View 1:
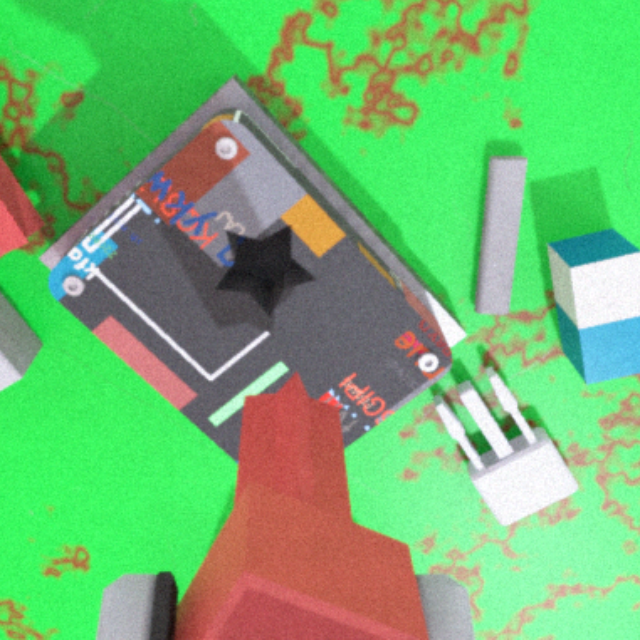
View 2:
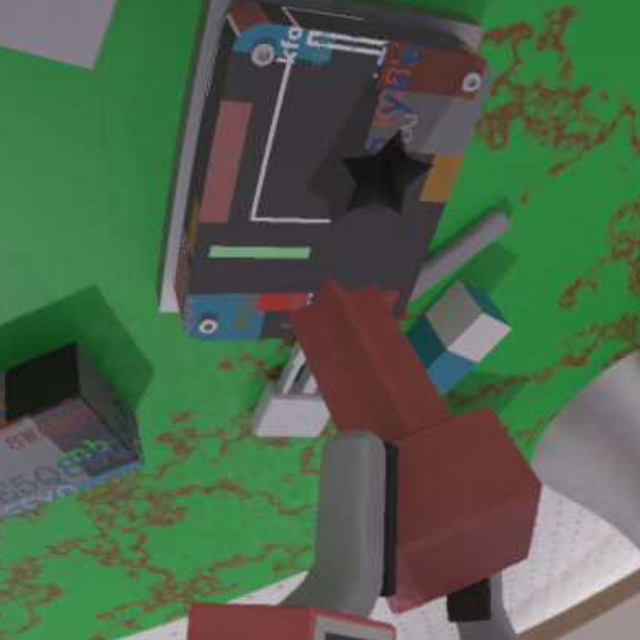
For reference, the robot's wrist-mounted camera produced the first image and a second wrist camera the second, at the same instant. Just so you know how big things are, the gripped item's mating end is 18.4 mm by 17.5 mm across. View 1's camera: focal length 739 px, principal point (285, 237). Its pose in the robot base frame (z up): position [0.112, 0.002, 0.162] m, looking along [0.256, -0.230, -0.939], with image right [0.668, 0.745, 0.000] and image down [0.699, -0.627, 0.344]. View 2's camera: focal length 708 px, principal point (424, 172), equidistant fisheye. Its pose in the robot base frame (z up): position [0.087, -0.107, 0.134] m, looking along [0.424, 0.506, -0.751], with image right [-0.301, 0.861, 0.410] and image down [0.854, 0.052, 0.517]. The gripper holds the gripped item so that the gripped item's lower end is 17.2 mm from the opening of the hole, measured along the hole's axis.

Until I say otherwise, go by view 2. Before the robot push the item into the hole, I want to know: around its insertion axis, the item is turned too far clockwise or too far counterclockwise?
Too far counterclockwise

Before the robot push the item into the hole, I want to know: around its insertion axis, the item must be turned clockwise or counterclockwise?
Clockwise

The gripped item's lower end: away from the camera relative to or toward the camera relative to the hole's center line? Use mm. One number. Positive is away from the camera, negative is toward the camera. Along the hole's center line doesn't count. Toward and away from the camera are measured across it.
+9

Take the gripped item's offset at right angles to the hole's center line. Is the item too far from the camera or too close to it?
Too far from the camera, by 9 mm.
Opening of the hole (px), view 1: (263, 268)
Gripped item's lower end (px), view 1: (289, 414)
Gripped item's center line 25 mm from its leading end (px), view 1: (290, 501)
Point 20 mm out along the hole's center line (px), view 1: (260, 311)
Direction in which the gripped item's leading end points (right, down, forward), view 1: [0.00, -0.34, 0.94]
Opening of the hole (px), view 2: (384, 176)
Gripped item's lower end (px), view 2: (334, 310)
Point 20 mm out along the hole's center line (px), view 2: (424, 233)
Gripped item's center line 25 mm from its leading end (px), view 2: (381, 405)
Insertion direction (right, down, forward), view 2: [-0.41, -0.52, 0.75]
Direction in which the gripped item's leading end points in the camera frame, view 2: [-0.41, -0.52, 0.75]
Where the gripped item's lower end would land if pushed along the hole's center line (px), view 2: (308, 257)
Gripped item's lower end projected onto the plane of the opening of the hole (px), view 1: (289, 368)
